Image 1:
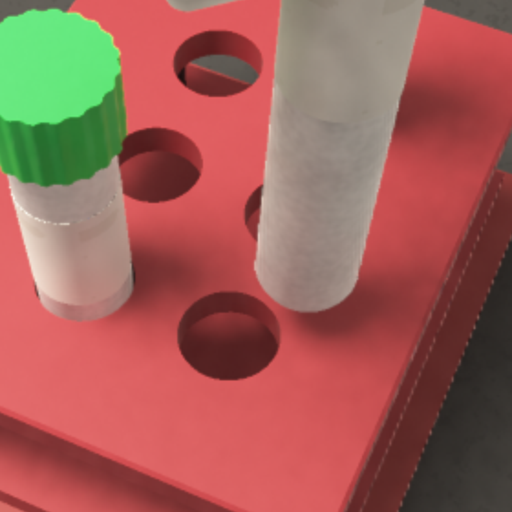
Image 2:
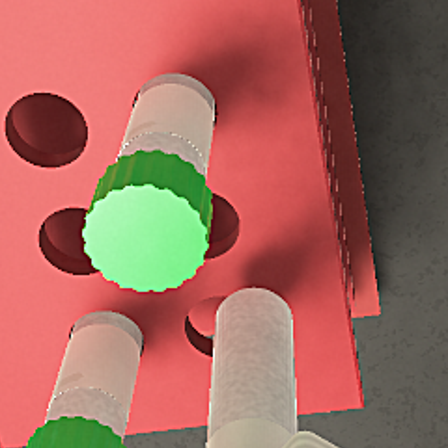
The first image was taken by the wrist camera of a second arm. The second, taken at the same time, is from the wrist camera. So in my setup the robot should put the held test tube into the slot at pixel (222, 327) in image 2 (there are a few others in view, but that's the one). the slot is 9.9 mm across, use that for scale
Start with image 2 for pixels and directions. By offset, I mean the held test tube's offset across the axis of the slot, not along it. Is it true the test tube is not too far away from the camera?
Yes
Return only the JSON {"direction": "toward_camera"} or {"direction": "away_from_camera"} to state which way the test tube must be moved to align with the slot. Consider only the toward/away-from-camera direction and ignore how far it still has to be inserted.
{"direction": "away_from_camera"}
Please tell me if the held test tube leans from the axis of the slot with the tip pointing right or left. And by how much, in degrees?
left, 1°
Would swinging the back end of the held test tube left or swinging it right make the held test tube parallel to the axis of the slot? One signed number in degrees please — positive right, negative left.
-1
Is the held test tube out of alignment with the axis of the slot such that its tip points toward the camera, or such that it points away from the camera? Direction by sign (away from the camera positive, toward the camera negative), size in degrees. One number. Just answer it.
2
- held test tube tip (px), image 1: [305, 273]
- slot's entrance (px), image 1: [229, 335]
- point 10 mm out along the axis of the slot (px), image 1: [229, 276]
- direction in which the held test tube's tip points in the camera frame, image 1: [-0.04, 0.50, 0.87]
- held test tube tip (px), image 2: [254, 317]
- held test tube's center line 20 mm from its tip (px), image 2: [252, 421]
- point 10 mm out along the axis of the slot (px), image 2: [218, 375]
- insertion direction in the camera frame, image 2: [0.02, -0.46, 0.89]
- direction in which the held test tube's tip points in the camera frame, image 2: [0.00, -0.44, 0.90]
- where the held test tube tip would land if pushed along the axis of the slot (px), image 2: [255, 288]
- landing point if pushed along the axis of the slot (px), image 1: [301, 310]
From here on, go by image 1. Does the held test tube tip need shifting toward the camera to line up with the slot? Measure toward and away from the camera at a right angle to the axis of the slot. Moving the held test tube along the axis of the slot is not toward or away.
yes
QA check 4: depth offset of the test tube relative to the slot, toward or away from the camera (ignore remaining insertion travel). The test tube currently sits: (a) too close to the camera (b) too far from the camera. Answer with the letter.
b
